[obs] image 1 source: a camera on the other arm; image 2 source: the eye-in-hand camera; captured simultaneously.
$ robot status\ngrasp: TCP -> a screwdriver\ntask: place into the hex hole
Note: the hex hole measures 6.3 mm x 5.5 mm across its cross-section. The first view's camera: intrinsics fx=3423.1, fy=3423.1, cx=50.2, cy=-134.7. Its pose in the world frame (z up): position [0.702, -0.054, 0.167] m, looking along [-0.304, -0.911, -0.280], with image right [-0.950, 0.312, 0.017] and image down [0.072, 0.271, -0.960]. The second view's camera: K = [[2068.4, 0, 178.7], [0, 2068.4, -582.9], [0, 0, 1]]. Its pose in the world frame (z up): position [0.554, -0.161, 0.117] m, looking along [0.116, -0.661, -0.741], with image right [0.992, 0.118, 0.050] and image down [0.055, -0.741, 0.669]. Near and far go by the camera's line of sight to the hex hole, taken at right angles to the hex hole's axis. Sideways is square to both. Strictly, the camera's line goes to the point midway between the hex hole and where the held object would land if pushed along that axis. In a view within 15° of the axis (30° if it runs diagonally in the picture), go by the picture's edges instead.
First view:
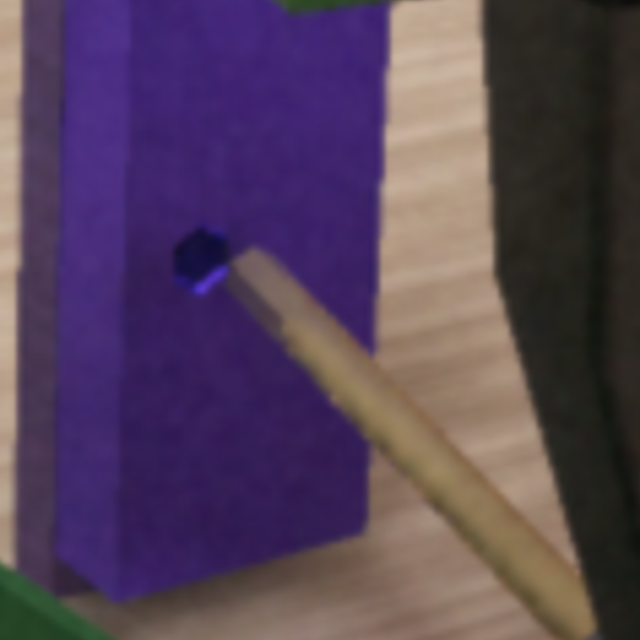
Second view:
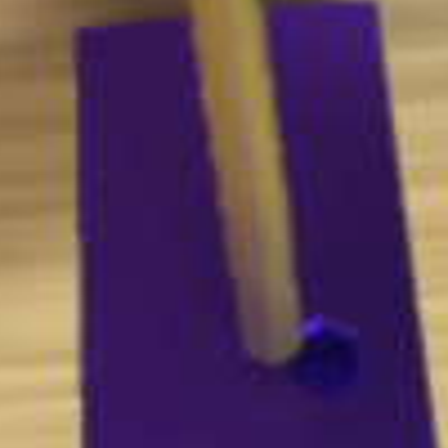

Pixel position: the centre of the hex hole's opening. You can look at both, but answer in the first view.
x=200, y=258

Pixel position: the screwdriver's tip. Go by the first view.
x=246, y=268

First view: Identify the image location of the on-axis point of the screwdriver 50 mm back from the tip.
x=561, y=600

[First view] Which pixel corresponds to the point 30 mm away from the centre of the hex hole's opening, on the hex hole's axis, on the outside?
x=384, y=375

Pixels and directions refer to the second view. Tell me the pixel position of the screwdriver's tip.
x=273, y=340

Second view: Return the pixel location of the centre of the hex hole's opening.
x=324, y=357

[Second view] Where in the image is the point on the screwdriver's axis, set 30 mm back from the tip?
x=236, y=84

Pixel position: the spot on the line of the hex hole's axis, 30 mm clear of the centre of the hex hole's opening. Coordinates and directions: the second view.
x=306, y=188

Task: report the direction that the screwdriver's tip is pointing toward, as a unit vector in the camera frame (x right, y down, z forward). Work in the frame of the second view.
[0.12, 0.88, 0.46]

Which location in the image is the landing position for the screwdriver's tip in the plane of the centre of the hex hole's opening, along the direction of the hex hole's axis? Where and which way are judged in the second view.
x=274, y=348

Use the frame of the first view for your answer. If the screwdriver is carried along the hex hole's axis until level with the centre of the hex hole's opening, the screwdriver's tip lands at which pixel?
x=237, y=262

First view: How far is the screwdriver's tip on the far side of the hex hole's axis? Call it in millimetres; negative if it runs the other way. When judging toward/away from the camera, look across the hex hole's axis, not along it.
4

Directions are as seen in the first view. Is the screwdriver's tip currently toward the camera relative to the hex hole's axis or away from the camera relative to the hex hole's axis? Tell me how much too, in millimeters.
away, 4 mm

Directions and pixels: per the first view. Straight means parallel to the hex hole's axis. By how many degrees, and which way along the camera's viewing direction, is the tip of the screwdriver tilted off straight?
9.7° toward the camera
